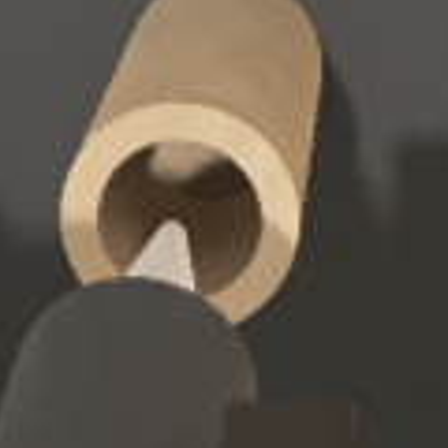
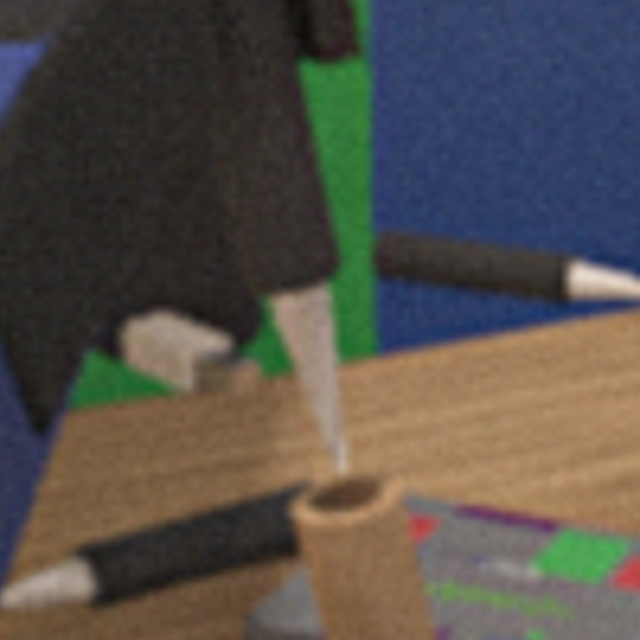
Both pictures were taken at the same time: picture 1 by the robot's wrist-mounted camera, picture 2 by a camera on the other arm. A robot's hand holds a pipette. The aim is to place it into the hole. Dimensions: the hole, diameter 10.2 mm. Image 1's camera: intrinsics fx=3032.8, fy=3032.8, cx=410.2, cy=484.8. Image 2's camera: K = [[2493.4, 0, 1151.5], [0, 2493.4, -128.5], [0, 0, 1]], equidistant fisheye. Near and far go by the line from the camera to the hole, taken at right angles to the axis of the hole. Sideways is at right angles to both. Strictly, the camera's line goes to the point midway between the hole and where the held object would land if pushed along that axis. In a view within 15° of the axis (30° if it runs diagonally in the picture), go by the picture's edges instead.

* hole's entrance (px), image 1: [180, 220]
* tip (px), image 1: [172, 234]
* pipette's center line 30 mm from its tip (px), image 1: [129, 417]
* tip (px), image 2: [341, 468]
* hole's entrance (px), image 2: [346, 497]
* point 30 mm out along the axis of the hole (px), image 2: [298, 281]
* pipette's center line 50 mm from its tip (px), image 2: [254, 92]
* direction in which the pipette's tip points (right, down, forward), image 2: [0.14, 0.98, 0.17]
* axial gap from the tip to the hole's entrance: 4.2 mm
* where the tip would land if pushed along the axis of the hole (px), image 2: [348, 497]
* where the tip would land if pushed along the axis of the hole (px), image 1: [177, 217]

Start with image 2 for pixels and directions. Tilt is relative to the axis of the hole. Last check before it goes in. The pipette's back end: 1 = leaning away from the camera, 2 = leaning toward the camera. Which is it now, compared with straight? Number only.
1

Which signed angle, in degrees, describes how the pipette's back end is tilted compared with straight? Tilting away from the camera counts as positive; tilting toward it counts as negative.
+3°

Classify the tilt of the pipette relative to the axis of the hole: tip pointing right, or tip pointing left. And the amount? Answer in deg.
right, 1°

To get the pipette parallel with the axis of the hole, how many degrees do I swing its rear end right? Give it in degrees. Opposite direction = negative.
1

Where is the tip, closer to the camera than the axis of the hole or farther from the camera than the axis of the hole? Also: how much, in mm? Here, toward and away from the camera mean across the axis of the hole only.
closer, 0.2 mm

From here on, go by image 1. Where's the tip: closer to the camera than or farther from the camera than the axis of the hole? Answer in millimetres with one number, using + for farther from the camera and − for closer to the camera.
-0.2
